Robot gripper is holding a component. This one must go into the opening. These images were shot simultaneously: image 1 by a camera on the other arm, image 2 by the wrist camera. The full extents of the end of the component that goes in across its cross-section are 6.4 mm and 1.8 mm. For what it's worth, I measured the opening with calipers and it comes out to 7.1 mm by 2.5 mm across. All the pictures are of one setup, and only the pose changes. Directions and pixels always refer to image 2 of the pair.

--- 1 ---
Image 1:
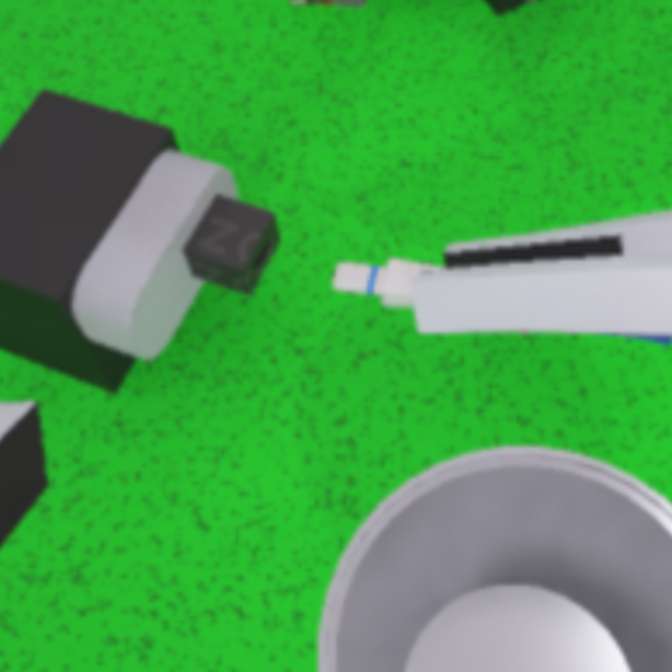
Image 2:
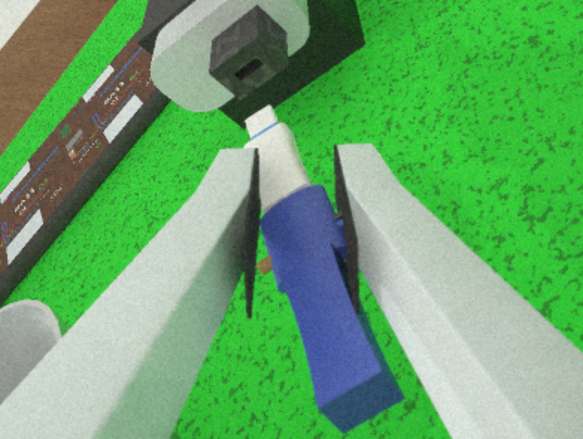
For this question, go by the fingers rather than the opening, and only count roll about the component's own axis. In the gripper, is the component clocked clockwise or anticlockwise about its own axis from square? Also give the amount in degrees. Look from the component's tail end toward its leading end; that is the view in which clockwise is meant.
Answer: anticlockwise, 27.8°
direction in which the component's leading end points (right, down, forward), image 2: [-0.20, -0.45, 0.87]

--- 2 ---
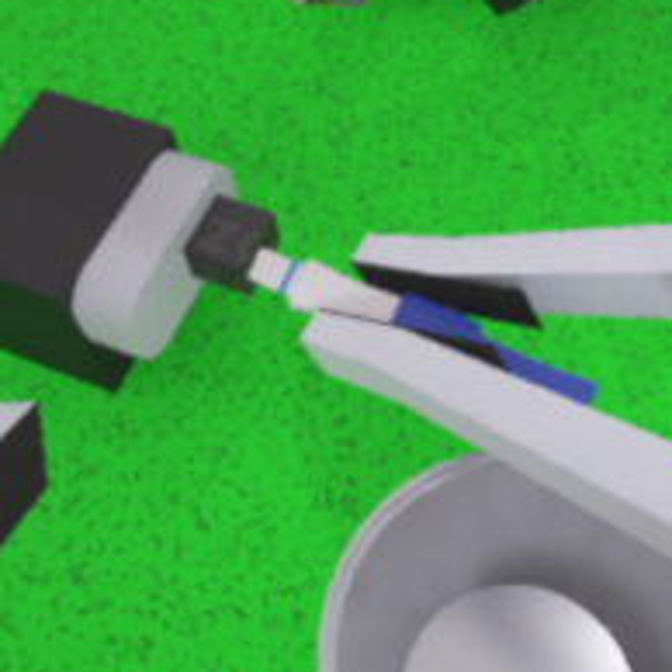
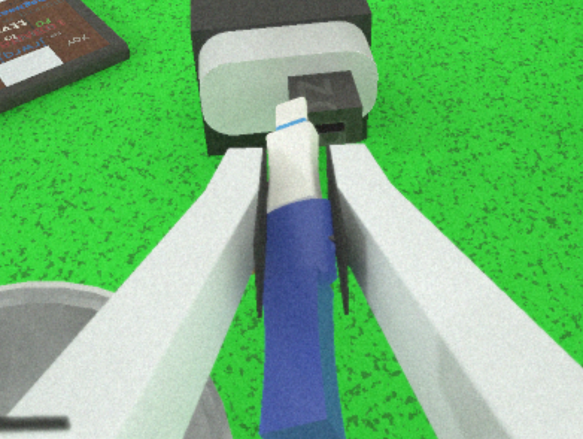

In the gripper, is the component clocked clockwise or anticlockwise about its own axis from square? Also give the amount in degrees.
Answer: anticlockwise, 21.1°
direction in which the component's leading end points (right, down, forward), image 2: [0.00, -0.57, 0.82]
